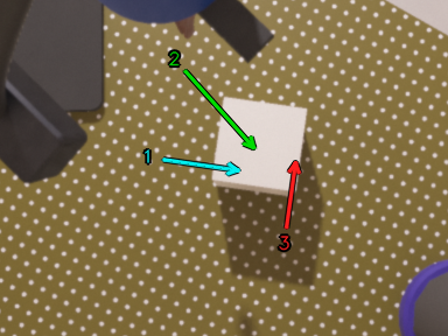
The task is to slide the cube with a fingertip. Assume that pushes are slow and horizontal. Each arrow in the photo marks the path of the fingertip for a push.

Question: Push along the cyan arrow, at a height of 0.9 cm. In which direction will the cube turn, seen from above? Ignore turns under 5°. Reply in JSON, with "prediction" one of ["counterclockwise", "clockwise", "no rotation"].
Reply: {"prediction": "counterclockwise"}

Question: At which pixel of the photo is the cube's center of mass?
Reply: (259, 149)

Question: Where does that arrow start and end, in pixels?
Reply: From (164, 159) to (237, 170)
